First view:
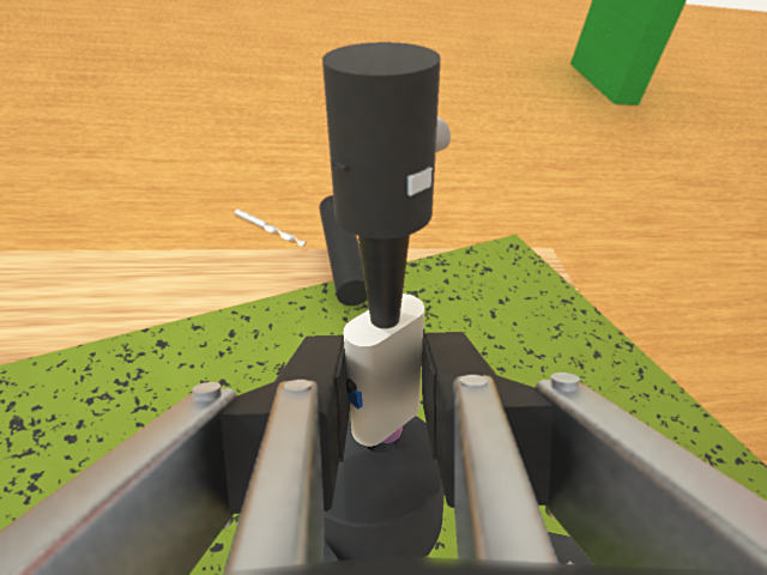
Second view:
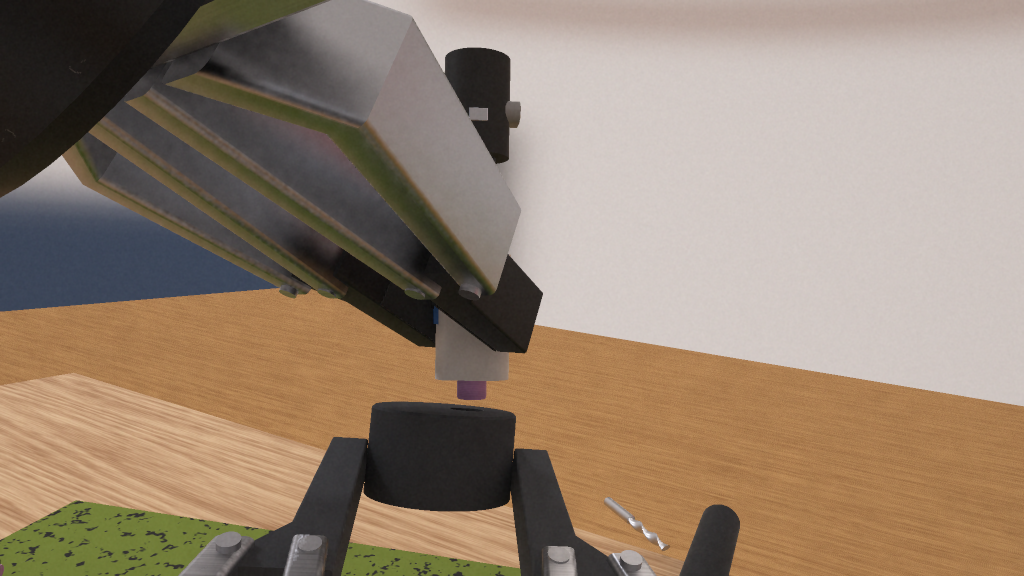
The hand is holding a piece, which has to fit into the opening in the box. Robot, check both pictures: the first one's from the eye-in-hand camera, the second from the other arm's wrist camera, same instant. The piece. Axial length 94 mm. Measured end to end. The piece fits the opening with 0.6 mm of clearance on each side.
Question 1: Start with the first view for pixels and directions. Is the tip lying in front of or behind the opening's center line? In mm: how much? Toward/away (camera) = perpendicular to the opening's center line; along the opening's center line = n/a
0 mm

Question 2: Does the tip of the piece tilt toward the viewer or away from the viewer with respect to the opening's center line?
away
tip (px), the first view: [386, 430]
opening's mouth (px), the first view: [380, 438]
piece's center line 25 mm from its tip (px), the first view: [385, 365]
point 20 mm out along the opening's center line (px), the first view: [378, 382]
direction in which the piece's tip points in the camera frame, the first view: [0.01, 0.78, 0.62]
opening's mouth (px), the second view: [466, 409]
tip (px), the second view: [471, 398]
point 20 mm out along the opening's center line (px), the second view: [472, 337]
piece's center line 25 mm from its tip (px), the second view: [473, 307]
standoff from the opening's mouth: 3 mm
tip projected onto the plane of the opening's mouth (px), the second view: [470, 410]
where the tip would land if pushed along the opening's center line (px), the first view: [386, 439]

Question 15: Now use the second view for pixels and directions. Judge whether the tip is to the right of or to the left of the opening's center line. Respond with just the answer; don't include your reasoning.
right

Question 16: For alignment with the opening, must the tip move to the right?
no

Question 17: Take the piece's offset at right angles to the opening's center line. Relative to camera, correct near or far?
Far

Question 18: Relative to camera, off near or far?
Near
